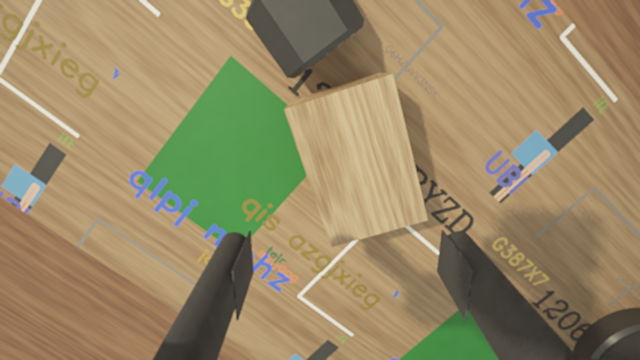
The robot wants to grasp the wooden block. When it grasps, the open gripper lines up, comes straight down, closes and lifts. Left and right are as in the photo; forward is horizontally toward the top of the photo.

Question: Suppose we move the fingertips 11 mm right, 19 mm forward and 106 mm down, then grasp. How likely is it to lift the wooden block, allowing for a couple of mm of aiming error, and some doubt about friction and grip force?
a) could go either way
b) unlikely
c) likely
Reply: a

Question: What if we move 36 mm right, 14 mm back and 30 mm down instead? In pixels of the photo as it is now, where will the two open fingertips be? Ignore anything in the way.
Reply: (339, 246) and (489, 245)

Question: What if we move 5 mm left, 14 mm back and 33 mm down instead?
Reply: (256, 242) and (404, 241)

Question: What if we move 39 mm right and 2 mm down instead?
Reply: (350, 249) and (534, 248)

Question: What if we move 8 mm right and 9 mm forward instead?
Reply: (271, 230) and (462, 229)
